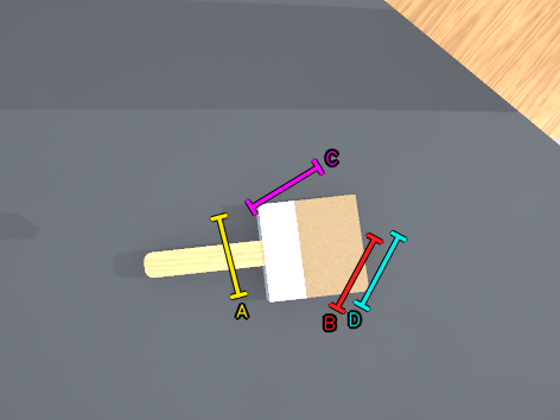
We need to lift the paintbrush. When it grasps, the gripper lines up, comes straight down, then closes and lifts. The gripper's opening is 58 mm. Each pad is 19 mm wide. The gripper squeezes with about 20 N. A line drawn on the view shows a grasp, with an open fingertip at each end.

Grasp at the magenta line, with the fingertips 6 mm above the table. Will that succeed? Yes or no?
No
